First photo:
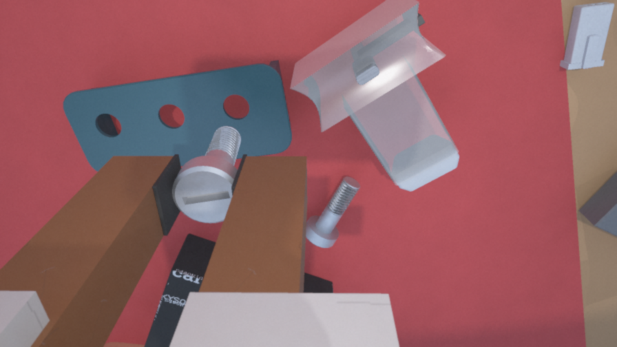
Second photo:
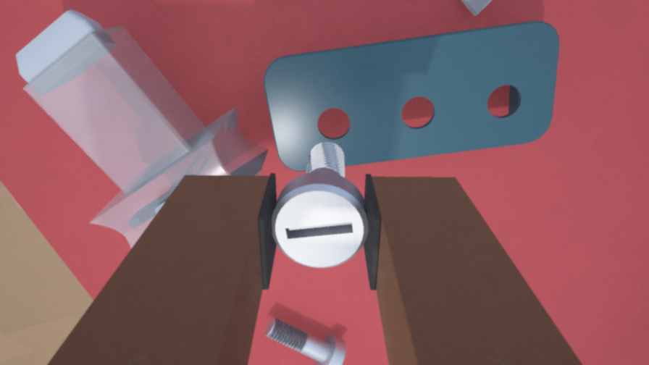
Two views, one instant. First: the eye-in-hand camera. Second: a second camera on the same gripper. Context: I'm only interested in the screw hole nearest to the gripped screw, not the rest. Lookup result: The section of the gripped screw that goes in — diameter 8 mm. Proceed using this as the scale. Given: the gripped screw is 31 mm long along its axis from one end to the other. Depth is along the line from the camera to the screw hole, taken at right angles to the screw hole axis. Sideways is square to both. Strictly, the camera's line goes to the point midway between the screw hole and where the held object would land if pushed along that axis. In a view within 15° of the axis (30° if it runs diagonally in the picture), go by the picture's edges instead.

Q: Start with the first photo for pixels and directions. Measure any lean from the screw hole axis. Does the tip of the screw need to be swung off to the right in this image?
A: Yes.
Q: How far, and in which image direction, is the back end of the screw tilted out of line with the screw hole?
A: 3° to the right
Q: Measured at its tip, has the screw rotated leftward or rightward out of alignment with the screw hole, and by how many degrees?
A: Leftward, 3°
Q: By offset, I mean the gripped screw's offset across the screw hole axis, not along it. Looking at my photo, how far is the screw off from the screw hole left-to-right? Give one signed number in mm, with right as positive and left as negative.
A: +1.9 mm
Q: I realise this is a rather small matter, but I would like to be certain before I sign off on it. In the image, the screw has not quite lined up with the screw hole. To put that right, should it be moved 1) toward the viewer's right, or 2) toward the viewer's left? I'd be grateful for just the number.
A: 2
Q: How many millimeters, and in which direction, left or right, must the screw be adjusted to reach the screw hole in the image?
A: 1.9 mm, left
